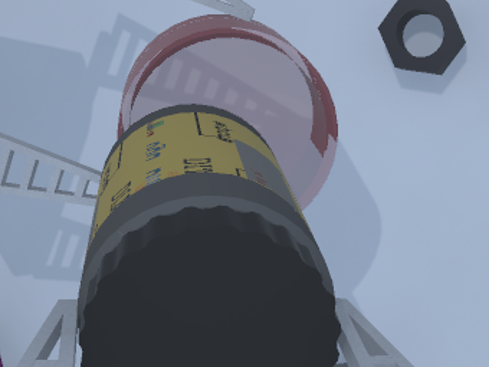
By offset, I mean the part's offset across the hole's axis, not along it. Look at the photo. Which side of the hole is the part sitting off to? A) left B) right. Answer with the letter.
A
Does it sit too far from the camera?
Yes.
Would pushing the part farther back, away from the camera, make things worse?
Yes
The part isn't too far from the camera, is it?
Yes, it is.
